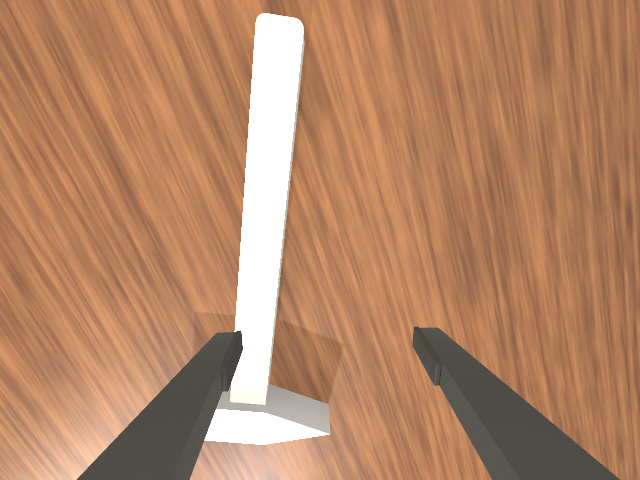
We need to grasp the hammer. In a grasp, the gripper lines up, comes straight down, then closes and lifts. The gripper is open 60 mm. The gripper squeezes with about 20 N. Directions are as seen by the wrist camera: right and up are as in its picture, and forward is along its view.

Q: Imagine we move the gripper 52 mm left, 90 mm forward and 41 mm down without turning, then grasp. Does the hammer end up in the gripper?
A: Yes
